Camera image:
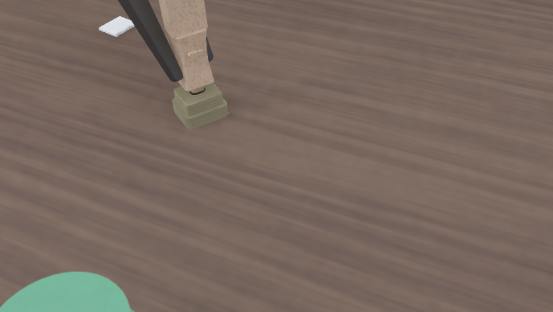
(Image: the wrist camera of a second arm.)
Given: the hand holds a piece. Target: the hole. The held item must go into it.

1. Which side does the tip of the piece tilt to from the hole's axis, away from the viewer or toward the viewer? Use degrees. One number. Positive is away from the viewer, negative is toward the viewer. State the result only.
0.0

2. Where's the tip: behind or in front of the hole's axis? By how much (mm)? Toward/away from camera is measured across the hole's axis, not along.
0.0 mm

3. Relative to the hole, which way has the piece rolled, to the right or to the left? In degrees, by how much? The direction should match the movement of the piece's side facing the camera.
Unclear from this view: probably between 11.0° left and 18.0° right. I'd look again from closer, or from another side.

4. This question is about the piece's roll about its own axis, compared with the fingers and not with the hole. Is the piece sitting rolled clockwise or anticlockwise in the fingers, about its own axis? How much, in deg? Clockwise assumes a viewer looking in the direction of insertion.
Can't tell exactly from this view: somewhere between 37.0° clockwise and 8.0° clockwise. A closer look or another angle would help.

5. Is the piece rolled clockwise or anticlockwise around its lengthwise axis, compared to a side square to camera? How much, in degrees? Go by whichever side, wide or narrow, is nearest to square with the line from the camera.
Unclear from this view: probably between 16.0° anticlockwise and 45.0° anticlockwise. A closer look or another angle would help.
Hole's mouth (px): (197, 90)
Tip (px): (197, 89)
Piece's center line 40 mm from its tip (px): (184, 17)
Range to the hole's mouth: 29.1 cm
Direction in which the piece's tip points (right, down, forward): [0.03, 0.69, 0.73]
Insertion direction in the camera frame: [0.03, 0.69, 0.73]
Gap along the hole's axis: 0.7 mm
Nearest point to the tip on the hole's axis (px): (197, 89)
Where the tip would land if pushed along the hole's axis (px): (197, 90)
